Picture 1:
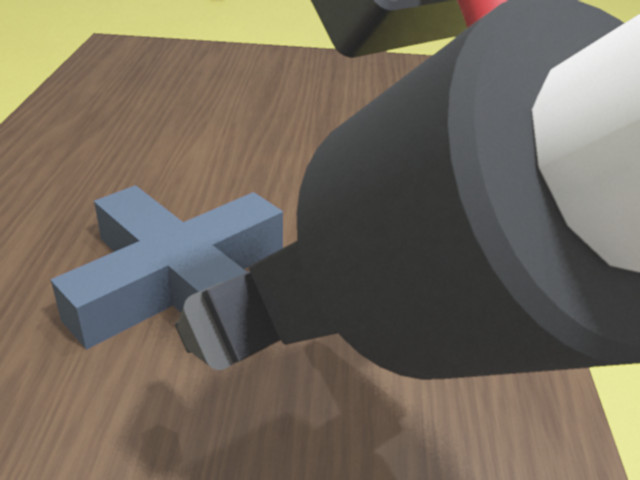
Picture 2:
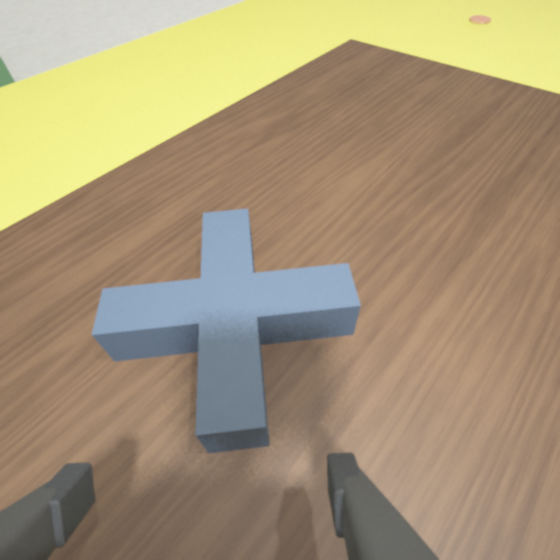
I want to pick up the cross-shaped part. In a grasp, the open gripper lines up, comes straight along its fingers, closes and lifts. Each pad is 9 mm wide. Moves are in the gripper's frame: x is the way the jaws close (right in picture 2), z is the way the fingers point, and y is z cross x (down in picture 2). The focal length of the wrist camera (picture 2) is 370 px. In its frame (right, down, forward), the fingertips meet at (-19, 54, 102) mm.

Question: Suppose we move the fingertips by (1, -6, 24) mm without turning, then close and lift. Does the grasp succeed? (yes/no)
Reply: no
